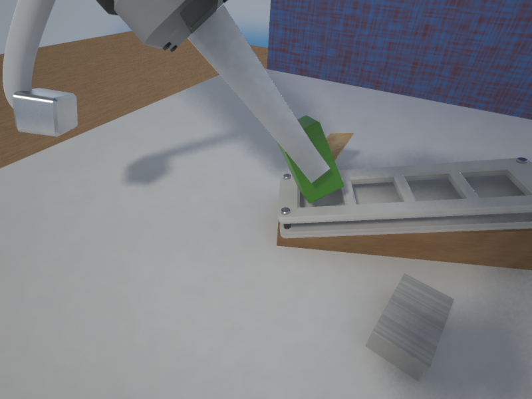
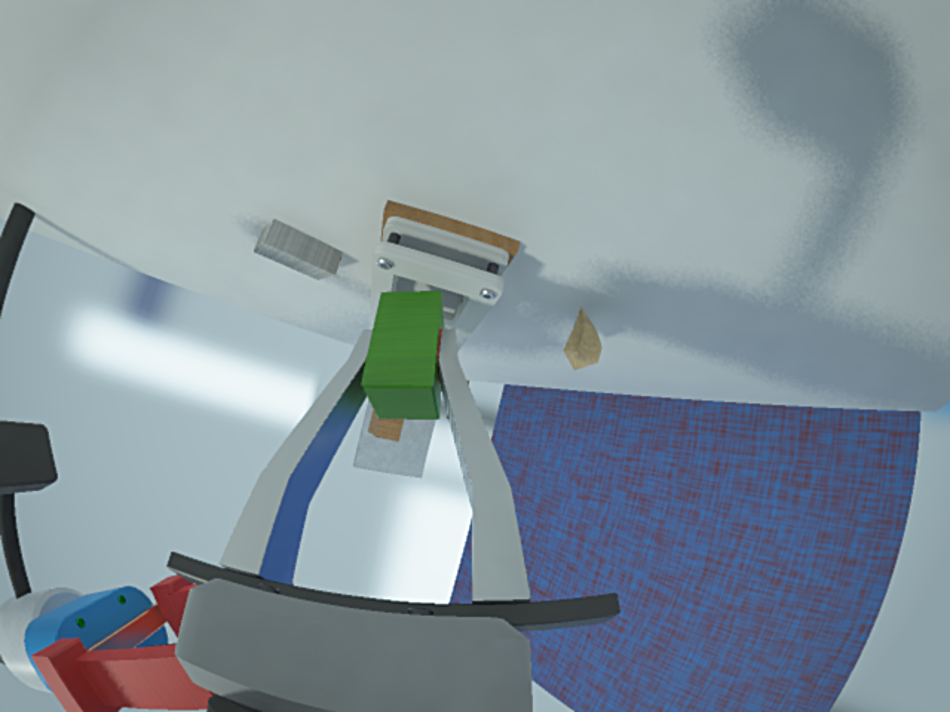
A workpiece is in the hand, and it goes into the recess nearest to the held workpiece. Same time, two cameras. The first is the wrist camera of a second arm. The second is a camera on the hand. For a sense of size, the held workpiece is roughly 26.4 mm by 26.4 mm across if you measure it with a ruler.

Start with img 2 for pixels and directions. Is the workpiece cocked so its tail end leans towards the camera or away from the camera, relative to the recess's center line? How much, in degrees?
18° towards

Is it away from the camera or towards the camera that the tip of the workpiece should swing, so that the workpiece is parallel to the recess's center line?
towards

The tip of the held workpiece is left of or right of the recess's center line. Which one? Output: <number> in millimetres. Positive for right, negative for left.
-4.2

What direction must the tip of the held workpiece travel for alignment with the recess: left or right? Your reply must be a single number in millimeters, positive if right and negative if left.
4.2

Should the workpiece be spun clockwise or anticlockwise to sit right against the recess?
clockwise

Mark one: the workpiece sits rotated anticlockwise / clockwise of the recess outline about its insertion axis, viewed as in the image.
anticlockwise

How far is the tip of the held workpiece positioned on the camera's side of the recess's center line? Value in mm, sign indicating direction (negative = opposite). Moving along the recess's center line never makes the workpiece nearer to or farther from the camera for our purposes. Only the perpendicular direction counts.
0.3
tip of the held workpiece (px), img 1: (320, 188)
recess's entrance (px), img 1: (320, 191)
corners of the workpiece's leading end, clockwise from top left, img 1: (300, 190), (330, 175), (343, 187), (310, 203)
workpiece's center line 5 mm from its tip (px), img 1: (318, 182)
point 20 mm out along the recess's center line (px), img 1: (320, 168)
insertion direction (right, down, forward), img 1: [0.13, 0.80, 0.59]
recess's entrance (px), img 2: (426, 302)
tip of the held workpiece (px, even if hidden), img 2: (414, 310)
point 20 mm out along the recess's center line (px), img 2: (415, 341)
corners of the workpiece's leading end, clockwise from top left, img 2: (383, 291), (439, 290), (443, 327), (392, 328)
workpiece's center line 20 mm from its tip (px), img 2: (409, 345)
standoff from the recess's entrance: 5.8 mm
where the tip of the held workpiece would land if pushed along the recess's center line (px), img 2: (417, 299)
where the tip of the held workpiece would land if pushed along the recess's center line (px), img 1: (320, 195)
